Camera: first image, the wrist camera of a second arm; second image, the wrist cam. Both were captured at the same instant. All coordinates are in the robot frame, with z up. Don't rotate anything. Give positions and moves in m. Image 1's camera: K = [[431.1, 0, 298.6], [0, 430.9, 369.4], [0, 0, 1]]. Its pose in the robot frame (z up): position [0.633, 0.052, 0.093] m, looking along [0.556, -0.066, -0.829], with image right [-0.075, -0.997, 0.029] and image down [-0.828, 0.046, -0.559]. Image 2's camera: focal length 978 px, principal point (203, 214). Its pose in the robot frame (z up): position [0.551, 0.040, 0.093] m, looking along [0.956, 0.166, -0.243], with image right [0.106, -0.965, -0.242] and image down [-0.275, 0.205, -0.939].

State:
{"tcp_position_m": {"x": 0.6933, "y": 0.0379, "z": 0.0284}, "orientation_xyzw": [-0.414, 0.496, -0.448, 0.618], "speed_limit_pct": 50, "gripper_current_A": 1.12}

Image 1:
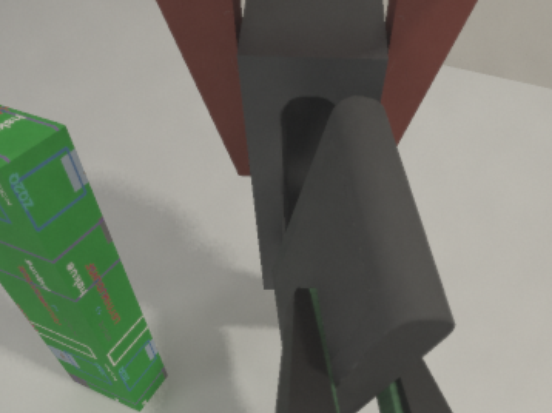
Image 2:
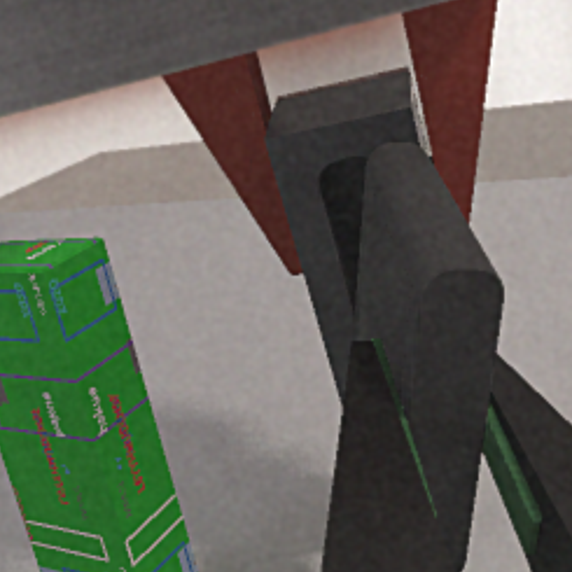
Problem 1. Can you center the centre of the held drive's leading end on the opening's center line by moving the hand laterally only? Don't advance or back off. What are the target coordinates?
{"x": 0.6942, "y": 0.0401, "z": 0.0243}
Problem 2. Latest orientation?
[-0.414, 0.496, -0.448, 0.618]
